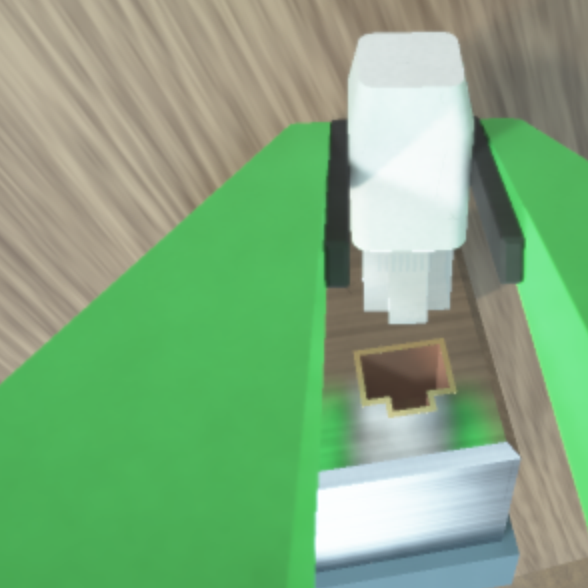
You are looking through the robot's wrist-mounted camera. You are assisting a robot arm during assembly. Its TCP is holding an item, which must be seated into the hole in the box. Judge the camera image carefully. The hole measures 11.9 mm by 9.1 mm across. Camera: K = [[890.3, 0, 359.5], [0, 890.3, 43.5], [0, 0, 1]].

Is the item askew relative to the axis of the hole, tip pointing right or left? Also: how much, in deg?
Right, 1°
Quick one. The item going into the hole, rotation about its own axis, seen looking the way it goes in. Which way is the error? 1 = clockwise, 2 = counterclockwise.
1
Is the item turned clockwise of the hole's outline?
Yes.
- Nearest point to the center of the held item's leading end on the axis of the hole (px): [405, 327]
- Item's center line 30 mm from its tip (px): [408, 125]
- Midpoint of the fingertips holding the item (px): [404, 134]
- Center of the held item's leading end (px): [405, 292]
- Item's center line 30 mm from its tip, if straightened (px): [410, 146]
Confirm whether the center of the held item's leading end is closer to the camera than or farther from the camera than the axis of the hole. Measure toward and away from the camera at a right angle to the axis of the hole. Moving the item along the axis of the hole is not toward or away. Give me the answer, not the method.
Farther
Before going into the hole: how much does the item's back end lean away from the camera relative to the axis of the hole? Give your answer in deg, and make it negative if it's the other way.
7
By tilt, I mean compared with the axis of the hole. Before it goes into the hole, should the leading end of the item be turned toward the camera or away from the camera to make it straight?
away
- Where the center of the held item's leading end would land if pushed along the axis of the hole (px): [403, 337]
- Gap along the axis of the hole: 11.7 mm
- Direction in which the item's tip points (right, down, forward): [0.02, 0.83, 0.56]
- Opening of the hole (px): [404, 371]
